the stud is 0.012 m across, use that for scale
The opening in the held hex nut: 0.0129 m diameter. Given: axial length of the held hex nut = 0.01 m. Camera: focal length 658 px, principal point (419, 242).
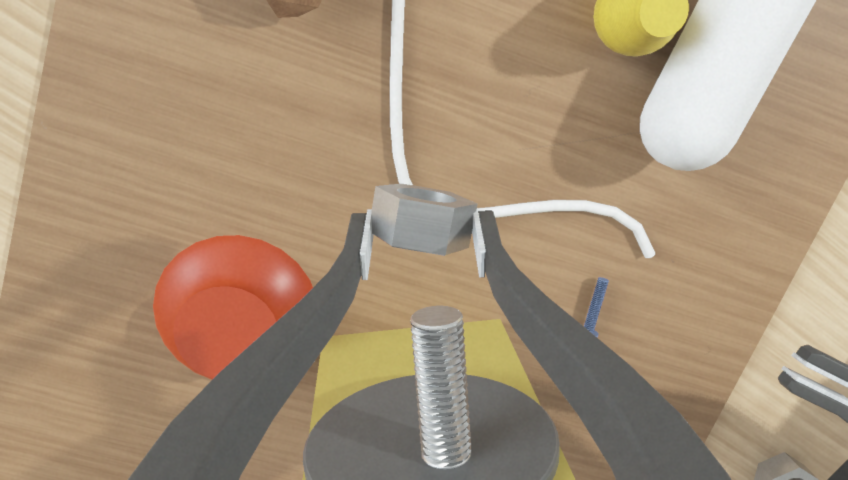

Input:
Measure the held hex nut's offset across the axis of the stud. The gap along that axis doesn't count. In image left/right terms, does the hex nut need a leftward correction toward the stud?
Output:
No
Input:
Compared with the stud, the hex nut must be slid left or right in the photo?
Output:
Right
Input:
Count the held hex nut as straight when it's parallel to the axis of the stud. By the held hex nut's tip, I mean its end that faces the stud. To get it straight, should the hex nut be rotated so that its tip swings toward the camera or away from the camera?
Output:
Away from the camera
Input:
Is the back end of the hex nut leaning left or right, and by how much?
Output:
Right, 14°
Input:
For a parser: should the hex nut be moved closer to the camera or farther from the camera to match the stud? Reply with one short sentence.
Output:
It should be moved closer to the camera.
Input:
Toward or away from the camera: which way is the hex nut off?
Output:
Away from the camera
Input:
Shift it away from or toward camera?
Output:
Toward
